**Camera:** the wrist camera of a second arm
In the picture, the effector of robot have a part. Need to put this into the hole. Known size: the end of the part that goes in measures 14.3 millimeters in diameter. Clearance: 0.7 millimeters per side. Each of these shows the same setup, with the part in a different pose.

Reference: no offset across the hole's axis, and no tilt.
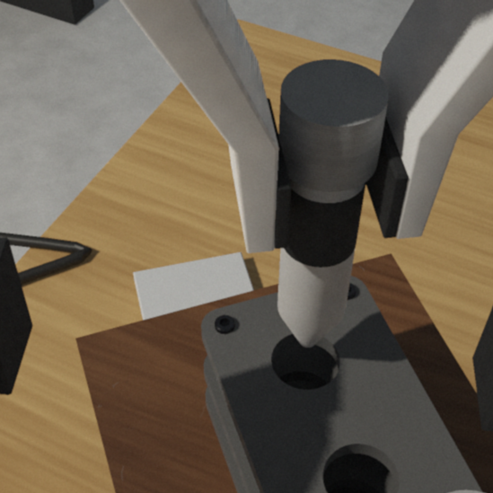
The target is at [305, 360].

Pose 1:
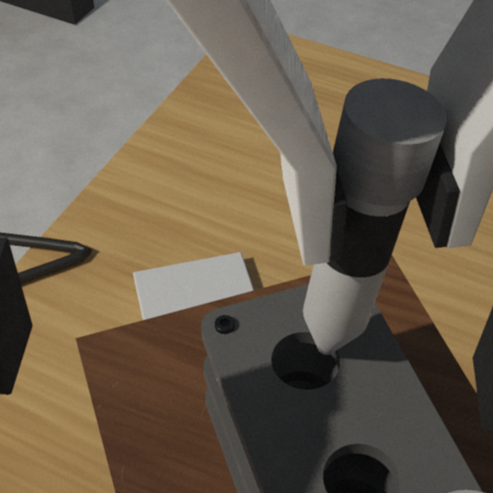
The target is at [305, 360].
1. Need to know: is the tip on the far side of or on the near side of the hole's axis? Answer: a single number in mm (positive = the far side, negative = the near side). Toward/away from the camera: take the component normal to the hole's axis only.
2.2

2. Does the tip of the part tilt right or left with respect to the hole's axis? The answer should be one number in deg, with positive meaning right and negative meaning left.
-5.0
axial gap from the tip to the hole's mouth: 2.6 mm

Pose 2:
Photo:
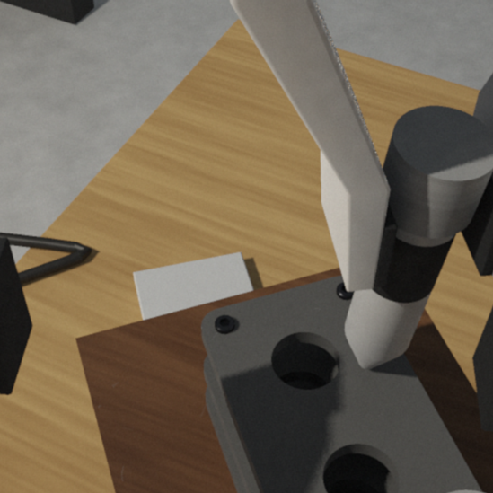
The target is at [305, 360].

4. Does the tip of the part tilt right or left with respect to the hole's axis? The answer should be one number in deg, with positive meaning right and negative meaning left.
-4.1
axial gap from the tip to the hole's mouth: 2.3 mm

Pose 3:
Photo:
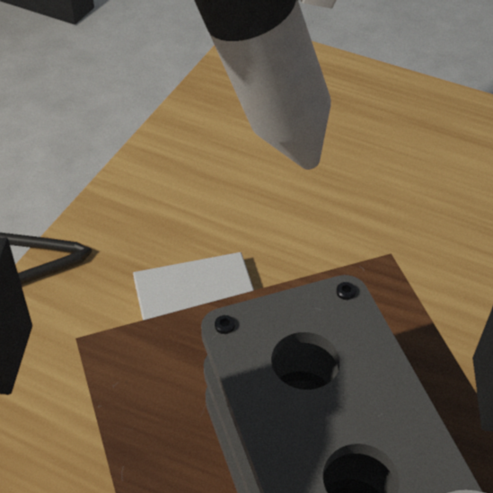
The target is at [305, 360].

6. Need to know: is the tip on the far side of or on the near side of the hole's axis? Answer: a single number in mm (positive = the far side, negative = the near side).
4.7

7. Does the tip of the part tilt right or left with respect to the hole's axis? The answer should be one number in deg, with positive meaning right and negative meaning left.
18.8
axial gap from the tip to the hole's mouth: 56.5 mm

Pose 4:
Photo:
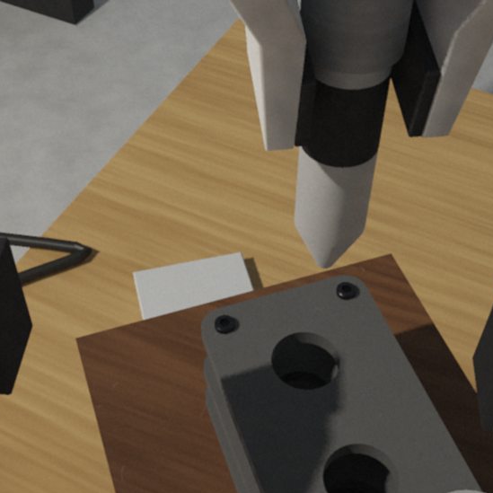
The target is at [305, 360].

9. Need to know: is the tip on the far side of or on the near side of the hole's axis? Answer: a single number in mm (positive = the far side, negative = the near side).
8.1

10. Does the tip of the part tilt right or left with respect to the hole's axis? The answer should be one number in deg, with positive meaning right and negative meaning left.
0.0
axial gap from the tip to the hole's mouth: 25.5 mm

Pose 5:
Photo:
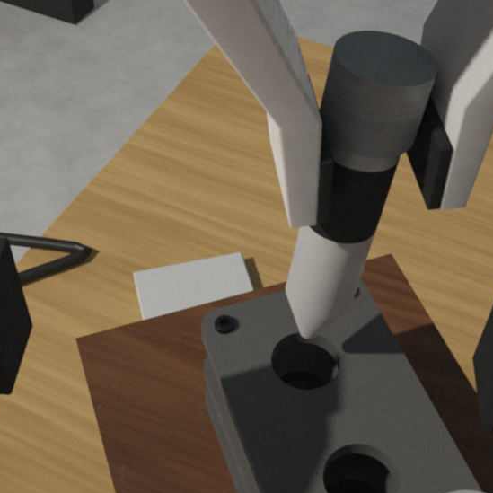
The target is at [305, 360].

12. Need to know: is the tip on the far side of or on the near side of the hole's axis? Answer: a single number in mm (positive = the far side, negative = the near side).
0.0

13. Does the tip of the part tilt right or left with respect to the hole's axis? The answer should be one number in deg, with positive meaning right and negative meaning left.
-6.5
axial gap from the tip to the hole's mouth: 10.6 mm

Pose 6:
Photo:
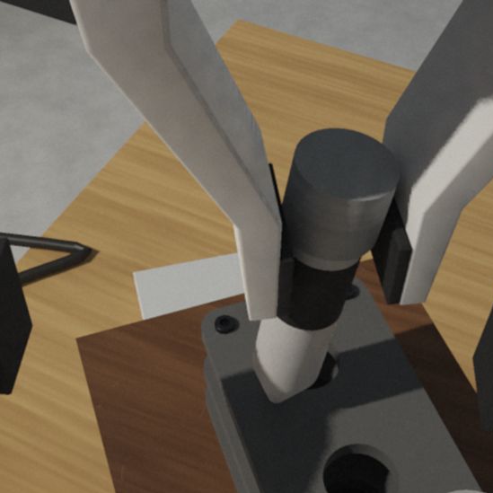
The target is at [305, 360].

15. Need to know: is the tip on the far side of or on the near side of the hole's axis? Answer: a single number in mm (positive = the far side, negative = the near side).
-11.0

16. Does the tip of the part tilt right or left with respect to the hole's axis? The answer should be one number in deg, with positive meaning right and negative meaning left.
-7.5
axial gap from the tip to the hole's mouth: 1.1 mm

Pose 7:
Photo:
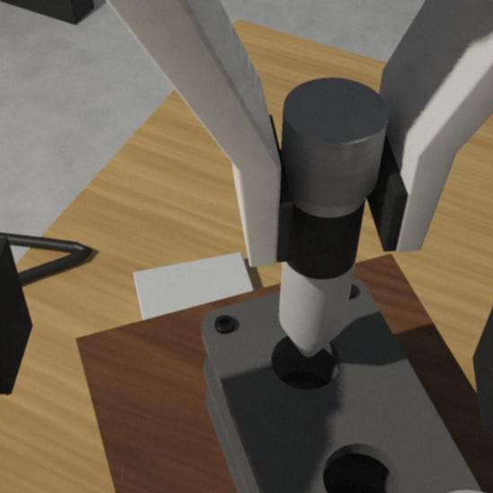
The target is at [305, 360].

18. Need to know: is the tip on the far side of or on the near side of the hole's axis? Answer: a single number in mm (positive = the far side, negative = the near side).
0.2

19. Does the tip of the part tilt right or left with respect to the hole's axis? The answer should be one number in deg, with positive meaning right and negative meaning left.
-0.1
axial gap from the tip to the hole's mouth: 3.7 mm
